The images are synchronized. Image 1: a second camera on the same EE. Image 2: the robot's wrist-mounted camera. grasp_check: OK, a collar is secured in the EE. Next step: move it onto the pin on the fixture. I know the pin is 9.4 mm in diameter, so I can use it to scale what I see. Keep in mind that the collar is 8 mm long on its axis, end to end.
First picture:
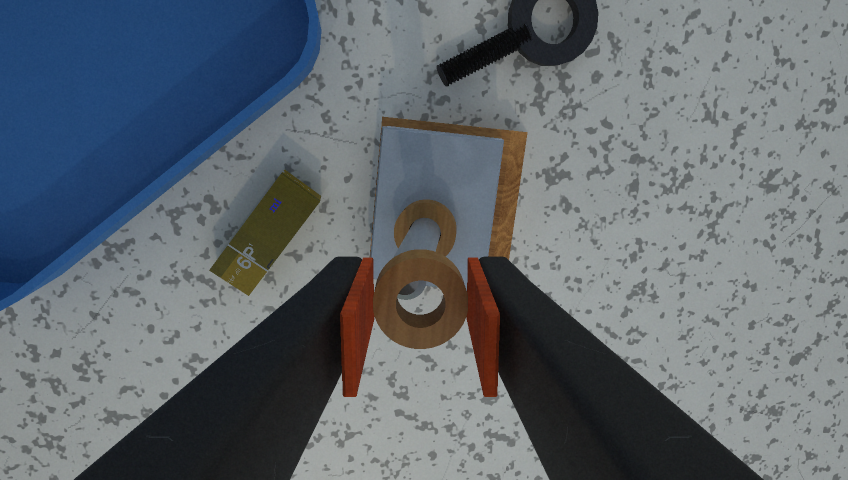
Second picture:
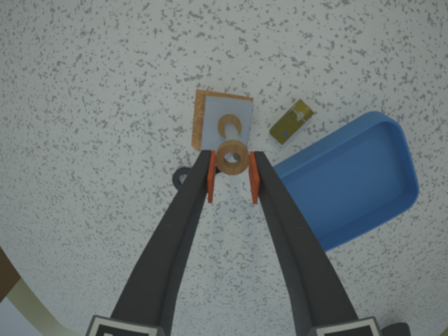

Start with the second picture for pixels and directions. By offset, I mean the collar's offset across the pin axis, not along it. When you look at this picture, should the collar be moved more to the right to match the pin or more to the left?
right
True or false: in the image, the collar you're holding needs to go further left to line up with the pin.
False
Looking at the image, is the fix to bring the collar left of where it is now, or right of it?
The fix is to bring it right.
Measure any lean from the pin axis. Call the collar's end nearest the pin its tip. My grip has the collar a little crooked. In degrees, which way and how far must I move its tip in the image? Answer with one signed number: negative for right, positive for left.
5.9°
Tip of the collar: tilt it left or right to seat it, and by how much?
Left by 5.9°
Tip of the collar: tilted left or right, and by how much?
Right by 5.9°
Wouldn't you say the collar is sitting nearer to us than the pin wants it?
Yes
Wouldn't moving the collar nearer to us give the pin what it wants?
No
